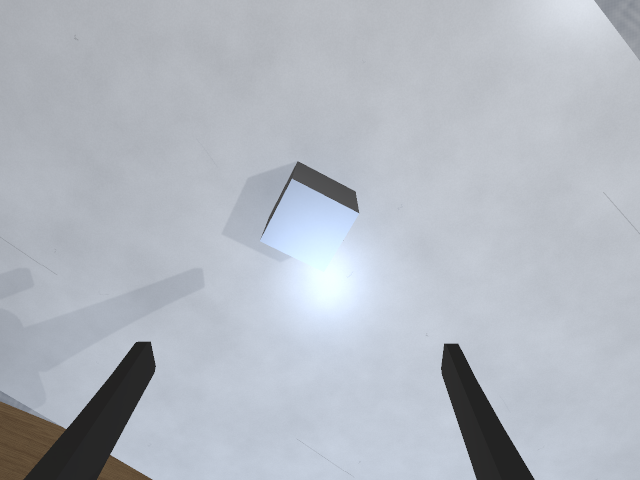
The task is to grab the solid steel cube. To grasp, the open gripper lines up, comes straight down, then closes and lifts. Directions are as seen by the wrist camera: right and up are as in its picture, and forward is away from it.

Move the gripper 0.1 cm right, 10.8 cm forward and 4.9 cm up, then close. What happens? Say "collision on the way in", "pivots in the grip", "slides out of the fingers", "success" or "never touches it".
success

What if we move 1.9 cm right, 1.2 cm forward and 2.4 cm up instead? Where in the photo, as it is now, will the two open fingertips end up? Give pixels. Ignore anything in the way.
[228, 265] and [493, 265]

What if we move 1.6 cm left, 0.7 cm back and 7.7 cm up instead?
[82, 70] and [389, 66]

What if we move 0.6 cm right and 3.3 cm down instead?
[176, 471] and [465, 475]

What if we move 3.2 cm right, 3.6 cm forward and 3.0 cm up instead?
[277, 245] and [502, 245]

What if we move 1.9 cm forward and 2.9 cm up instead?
[176, 250] and [425, 250]

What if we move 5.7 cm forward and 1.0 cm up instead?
[206, 293] and [403, 294]

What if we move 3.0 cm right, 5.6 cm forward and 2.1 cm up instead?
[279, 266] and [477, 266]

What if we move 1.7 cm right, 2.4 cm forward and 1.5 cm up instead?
[230, 291] and [472, 292]
